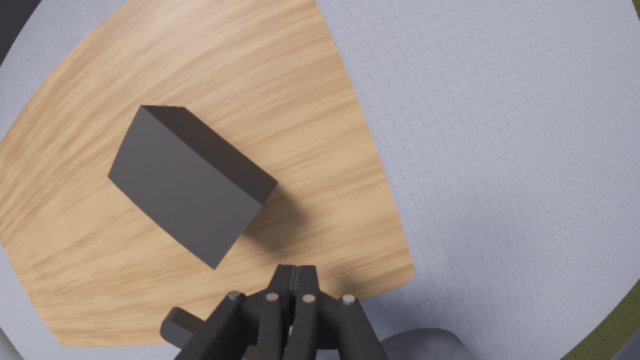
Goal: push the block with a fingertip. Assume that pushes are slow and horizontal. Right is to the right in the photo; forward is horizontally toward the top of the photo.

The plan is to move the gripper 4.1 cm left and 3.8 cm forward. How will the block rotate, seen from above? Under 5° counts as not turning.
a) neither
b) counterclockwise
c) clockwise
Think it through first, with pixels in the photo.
The push goes from (297, 283) to (209, 212).
In the photo, it goes mostly left.
The center of mass is at (194, 179). Projected to the push's height, it's at (180, 186).
The push's line passes through the center of mass.
Pushing left, through the center of mass, slides it with almost no turn.
Answer: a

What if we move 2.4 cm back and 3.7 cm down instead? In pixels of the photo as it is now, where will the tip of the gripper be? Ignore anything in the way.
(302, 282)

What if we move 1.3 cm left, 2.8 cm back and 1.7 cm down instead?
(278, 305)

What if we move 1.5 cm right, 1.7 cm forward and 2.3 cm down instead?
(326, 235)

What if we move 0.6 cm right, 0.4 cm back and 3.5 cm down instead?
(311, 257)

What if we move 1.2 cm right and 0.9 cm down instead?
(321, 274)

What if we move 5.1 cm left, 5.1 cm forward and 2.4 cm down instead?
(206, 173)
